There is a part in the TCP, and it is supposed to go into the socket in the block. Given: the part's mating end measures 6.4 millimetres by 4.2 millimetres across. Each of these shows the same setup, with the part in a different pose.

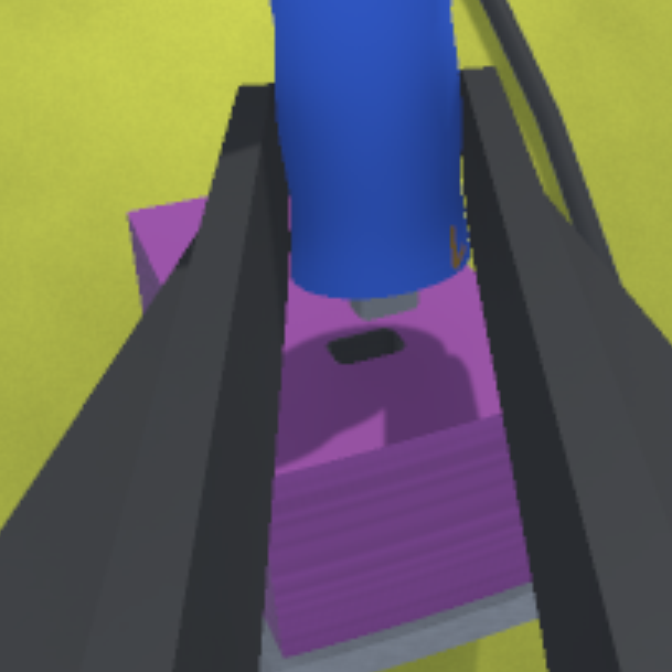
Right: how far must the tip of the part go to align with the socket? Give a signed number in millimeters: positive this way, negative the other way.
-2
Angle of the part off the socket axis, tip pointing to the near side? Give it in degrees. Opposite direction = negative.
2.4
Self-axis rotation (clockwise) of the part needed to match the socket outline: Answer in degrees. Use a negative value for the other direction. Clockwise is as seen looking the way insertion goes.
2.2
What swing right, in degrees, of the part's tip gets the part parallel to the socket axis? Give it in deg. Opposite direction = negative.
0.1
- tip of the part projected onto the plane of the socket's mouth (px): [387, 347]

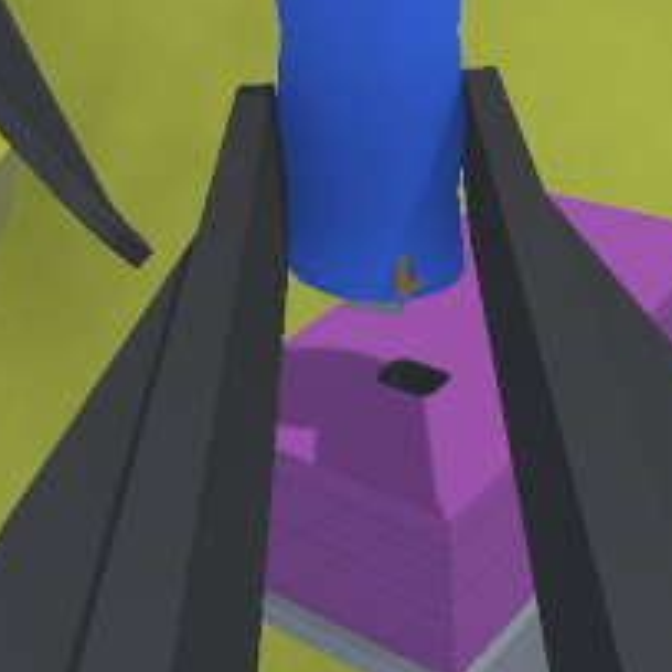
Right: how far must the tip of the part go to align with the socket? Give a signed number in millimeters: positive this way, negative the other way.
3
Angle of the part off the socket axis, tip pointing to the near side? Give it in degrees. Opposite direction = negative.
-1.6
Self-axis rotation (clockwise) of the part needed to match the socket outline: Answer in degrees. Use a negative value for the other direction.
16.0
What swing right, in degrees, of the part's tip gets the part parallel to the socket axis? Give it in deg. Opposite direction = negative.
2.6
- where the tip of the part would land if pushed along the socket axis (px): [382, 389]

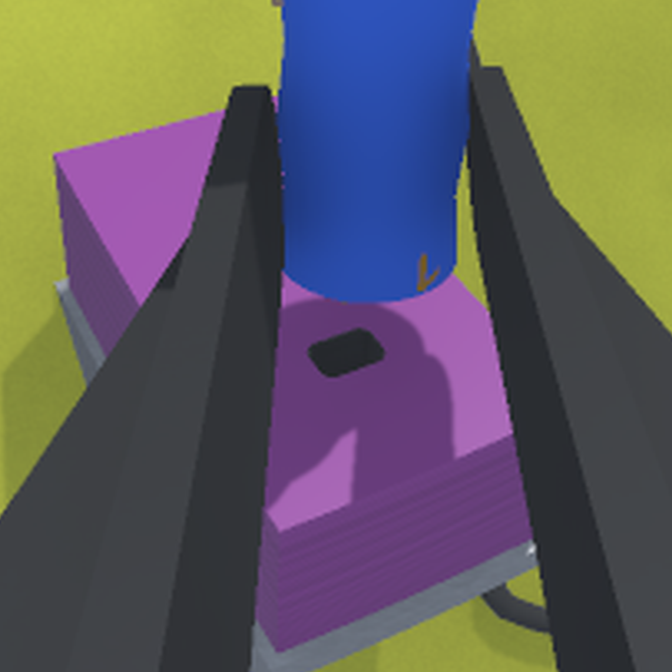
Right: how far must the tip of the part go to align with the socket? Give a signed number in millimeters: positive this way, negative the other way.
-1
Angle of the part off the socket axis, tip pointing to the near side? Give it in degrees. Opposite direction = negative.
1.8
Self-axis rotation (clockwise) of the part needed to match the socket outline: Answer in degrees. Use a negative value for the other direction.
-29.0
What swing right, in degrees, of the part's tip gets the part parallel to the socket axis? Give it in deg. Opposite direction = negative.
-1.2
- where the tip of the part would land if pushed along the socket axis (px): [362, 324]

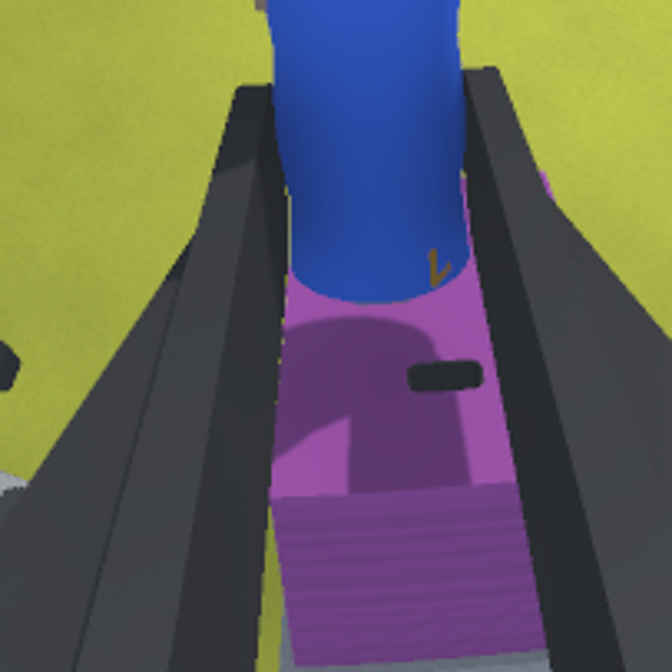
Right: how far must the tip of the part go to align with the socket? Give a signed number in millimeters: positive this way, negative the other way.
6
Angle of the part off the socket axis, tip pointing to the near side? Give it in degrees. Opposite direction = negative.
-9.3
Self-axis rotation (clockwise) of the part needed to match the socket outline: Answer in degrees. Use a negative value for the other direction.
0.0
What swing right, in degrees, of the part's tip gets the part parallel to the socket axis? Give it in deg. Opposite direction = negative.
0.7
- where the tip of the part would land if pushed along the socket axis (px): [385, 335]

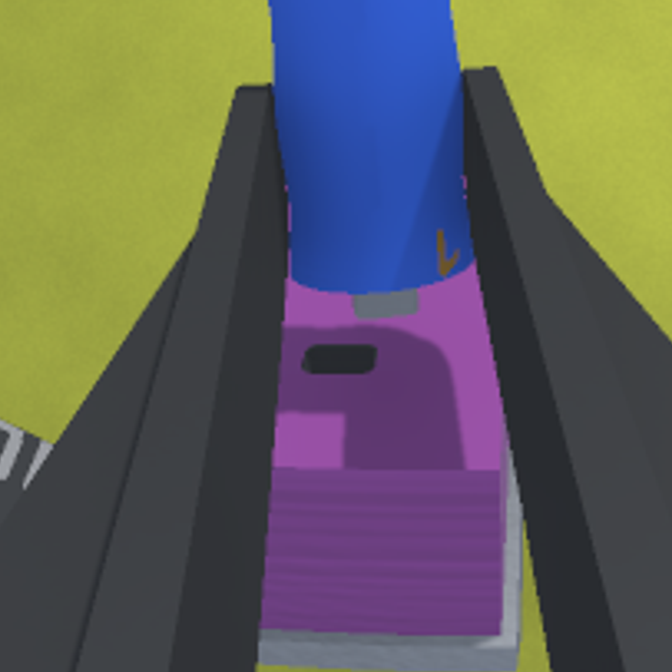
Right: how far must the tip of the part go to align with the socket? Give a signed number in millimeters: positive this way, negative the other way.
-5
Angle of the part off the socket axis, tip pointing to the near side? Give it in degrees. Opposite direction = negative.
10.2
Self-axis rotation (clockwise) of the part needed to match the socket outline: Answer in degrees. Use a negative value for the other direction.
12.9
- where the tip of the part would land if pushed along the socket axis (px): [389, 360]

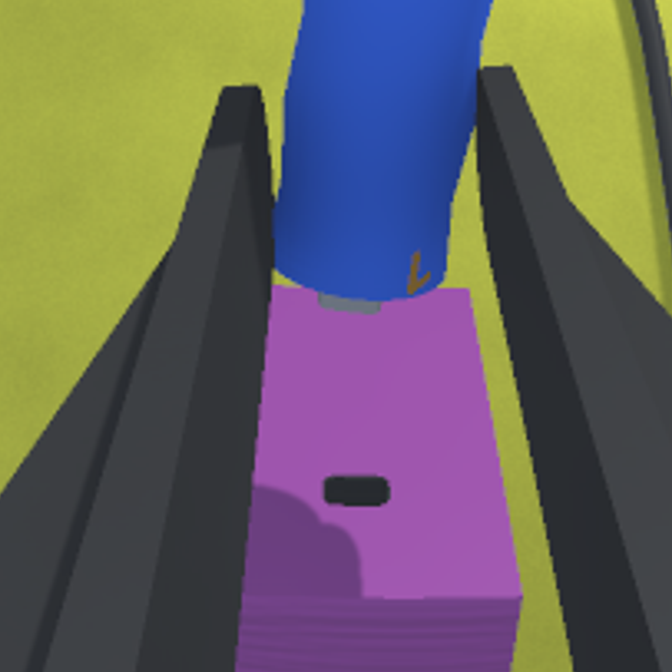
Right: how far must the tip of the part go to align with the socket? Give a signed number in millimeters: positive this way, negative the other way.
1
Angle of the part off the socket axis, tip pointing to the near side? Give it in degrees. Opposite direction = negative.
-0.1
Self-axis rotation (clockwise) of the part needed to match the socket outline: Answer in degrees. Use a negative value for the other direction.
0.0
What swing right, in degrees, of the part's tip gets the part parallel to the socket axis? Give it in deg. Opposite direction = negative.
6.4
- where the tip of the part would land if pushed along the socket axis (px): [342, 494]

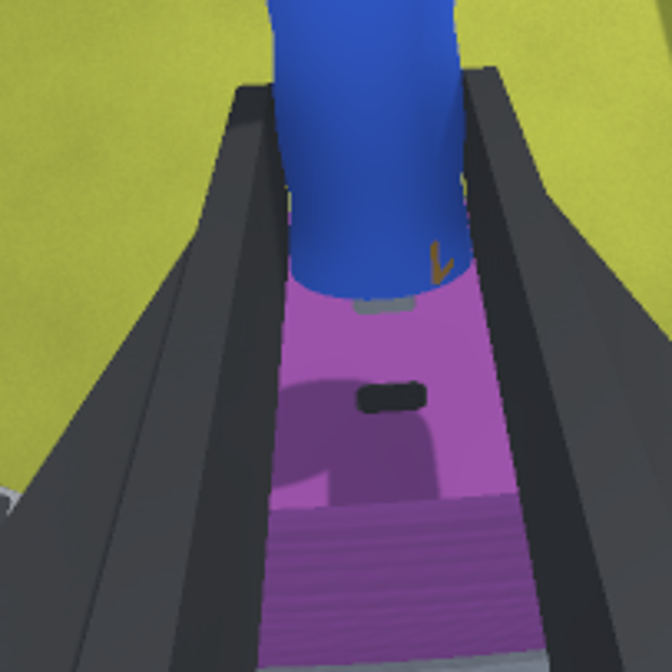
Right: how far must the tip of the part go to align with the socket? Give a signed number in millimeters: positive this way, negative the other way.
0
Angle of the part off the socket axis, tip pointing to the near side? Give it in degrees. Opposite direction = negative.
0.0
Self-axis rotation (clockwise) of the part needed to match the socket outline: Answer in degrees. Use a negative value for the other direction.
0.0
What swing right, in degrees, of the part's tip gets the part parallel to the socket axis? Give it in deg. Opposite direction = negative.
0.0
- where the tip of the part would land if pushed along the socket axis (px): [391, 397]
